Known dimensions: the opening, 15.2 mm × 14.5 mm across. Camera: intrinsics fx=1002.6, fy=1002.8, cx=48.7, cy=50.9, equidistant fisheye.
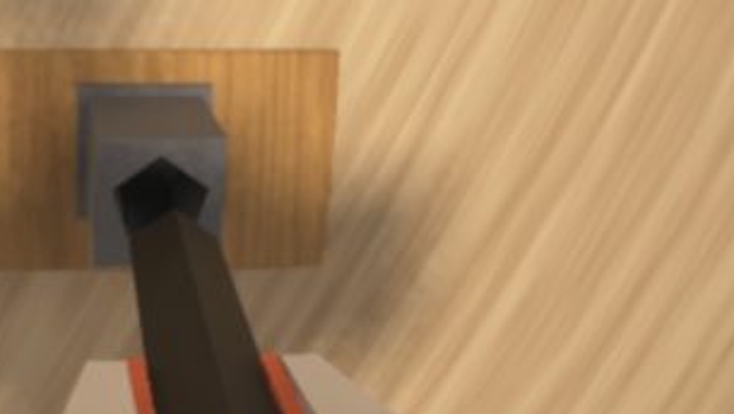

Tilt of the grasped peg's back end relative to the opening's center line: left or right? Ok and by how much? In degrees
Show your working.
Tip at (172, 251)
30 mm back along its center line: (195, 346)
If it were straight, that would be at (201, 348)
The difference has a component of 5.5 px left
At about 8.52 px/mm, that's 5.5 / 8.52 = 0.6 mm
Its back end leans asin(0.6 / 30) = 1° that way, so its tip points right
Answer: Left, 1 degree
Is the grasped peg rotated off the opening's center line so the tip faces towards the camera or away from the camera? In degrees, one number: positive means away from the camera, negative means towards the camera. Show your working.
If it were straight, the grasped peg would be seen about 24° from end-on
It's seen about 23° from end-on
Its back end leans 24 - 23 = 1° towards the camera, so its tip points away from the camera
Answer: 1
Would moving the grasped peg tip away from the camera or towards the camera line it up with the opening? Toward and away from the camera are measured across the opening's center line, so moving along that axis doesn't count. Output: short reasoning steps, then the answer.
Tip at (172, 251), opening at (160, 204)
Gap along the axis ≈ 11.2 mm
Pushed straight in, it lands at (164, 224)
Its miss has a component of 20.3 px away from the camera
Scale that way ≈ 5.97 px/mm
Offset = 20.3 / 5.97 = 3.4 mm
Answer: Towards
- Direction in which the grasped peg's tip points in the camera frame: [0.03, -0.18, 0.98]
